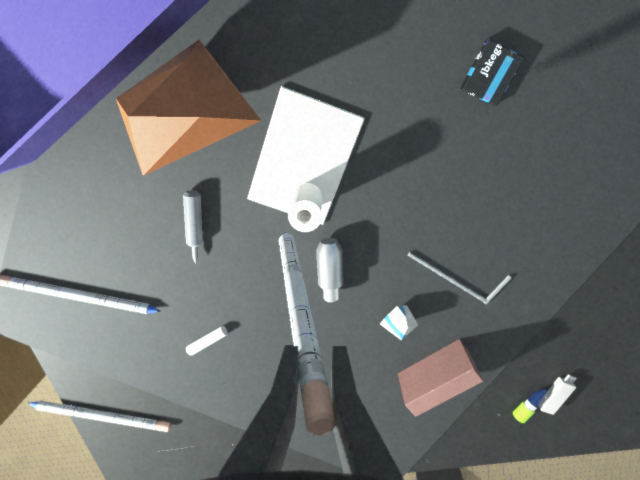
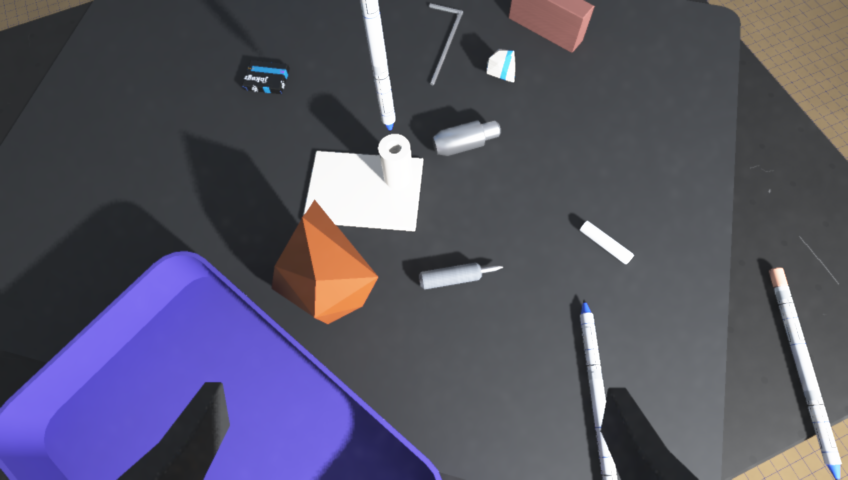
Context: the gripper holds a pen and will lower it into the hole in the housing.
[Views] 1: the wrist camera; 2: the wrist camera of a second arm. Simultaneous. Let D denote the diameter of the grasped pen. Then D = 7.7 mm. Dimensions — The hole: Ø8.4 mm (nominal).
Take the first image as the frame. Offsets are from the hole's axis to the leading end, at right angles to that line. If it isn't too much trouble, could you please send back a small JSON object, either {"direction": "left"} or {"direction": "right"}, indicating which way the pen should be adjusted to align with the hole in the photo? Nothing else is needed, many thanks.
{"direction": "right"}

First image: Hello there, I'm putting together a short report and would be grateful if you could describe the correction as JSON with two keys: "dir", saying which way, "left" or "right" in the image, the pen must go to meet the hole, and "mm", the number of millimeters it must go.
{"dir": "right", "mm": 9.1}

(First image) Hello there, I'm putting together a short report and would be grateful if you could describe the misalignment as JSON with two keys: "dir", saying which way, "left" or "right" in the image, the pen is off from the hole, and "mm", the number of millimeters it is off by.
{"dir": "left", "mm": 9.1}

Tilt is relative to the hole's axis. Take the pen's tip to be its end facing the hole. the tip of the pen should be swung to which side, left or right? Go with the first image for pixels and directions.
right

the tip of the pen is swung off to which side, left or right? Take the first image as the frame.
left
